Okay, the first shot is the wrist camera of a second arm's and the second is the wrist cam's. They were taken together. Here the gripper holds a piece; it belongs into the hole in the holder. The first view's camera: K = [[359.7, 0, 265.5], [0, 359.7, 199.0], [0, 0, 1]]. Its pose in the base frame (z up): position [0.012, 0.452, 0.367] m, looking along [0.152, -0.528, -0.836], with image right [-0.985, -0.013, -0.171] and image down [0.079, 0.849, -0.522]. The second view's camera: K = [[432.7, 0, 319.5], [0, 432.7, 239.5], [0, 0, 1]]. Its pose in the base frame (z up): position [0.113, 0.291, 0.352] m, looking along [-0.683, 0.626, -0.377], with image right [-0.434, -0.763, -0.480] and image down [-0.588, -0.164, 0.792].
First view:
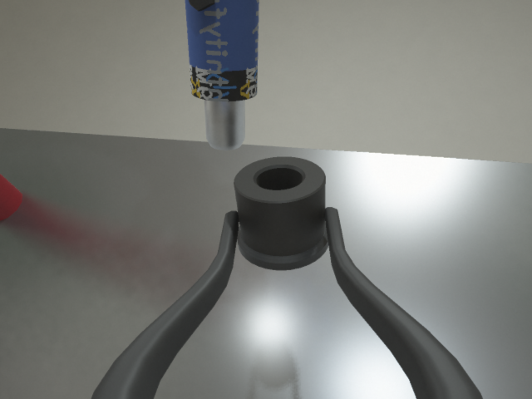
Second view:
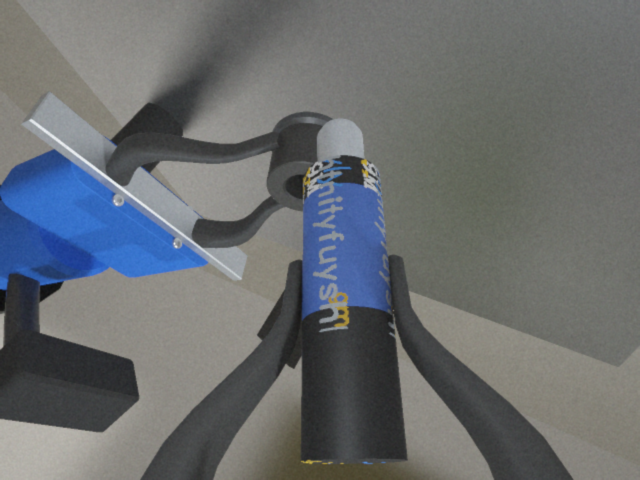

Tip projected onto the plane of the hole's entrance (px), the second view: (339, 130)
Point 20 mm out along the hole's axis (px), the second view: (297, 236)
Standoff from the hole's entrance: 0.7 mm
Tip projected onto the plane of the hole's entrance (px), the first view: (226, 146)
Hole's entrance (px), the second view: (304, 189)
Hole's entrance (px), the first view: (279, 176)
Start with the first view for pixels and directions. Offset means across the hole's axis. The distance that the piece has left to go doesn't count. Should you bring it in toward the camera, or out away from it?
In toward the camera
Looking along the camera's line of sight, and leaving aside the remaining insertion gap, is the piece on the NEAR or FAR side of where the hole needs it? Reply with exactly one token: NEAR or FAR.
FAR
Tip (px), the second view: (339, 132)
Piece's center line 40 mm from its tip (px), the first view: (222, 13)
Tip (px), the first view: (225, 144)
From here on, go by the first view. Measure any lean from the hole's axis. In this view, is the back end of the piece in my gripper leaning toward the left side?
No
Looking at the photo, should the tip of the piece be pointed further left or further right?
It should be pointed further right.
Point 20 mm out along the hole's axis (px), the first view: (274, 108)
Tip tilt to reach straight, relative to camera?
2° away from the camera.
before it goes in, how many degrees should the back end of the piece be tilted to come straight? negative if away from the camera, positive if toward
+2°
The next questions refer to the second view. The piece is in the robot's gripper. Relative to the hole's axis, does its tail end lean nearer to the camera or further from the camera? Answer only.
Further
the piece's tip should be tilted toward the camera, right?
no
